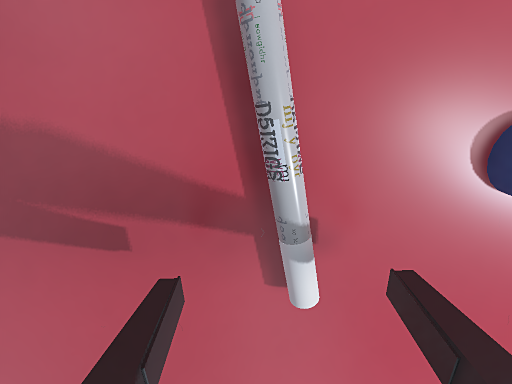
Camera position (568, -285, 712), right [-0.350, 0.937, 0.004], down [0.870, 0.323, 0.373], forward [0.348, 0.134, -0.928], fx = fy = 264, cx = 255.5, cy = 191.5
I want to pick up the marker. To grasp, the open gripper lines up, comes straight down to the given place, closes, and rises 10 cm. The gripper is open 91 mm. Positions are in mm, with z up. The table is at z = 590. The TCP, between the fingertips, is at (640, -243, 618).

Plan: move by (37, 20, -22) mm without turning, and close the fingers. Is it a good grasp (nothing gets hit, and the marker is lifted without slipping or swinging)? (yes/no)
no

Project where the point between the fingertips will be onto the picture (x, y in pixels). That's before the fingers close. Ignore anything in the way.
(287, 314)

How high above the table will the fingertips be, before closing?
6 mm
